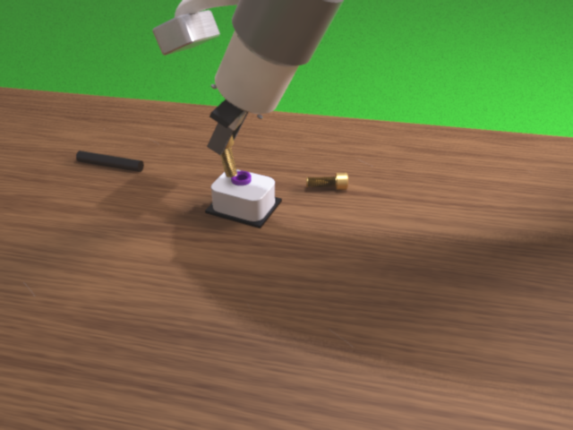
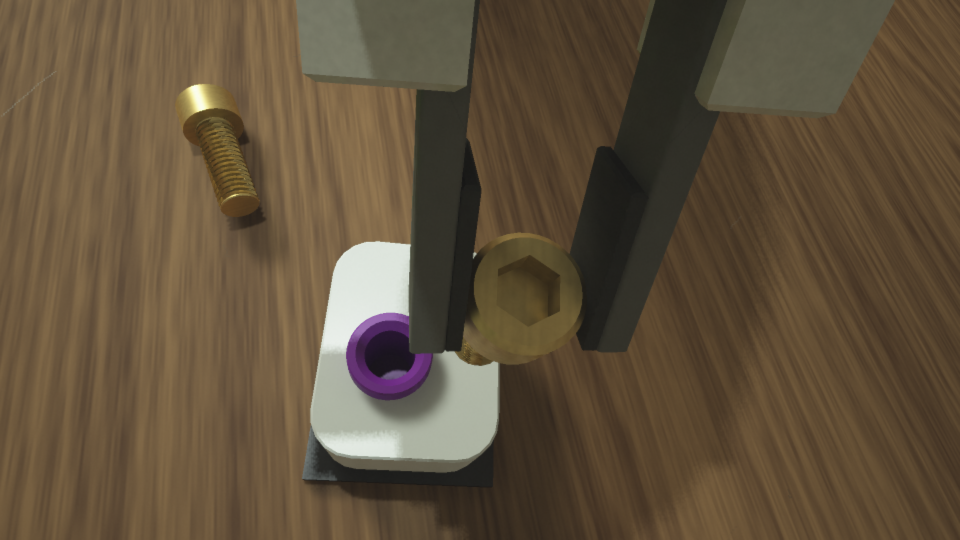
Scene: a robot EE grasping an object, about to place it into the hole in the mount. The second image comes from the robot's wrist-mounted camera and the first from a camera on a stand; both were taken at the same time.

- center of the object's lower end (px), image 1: (231, 174)
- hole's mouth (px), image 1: (241, 176)
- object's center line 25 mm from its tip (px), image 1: (225, 151)
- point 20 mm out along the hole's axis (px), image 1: (240, 158)
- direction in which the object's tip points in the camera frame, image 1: [0.15, 0.81, 0.56]
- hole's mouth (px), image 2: (390, 352)
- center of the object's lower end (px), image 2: (477, 339)
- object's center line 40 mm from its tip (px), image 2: (522, 296)
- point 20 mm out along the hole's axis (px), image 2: (390, 323)
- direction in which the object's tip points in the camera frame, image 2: [-0.17, 0.29, 0.94]
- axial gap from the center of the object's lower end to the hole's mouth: 13 mm
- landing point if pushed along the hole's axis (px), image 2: (469, 356)
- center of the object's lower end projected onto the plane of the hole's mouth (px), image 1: (232, 185)
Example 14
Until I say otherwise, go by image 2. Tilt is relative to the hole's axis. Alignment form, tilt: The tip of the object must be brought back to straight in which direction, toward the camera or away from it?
The tip must be brought back 9° toward the camera.
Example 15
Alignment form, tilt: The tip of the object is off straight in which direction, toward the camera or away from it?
The tip is off straight by 9° away from the camera.
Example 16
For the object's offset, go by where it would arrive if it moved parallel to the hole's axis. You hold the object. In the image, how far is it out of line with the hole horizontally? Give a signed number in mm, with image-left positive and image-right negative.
-19 mm
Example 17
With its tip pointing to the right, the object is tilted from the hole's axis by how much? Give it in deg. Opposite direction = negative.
-3
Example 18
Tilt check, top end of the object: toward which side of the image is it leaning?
Right
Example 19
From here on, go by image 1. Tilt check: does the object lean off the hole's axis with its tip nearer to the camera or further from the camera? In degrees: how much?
nearer, 3°
